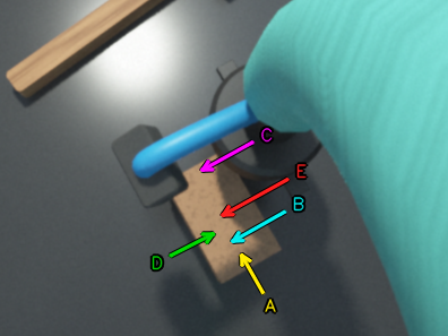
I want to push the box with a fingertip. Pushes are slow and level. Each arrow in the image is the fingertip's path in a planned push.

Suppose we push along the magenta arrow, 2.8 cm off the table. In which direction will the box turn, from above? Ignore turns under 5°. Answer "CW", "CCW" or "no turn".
CCW
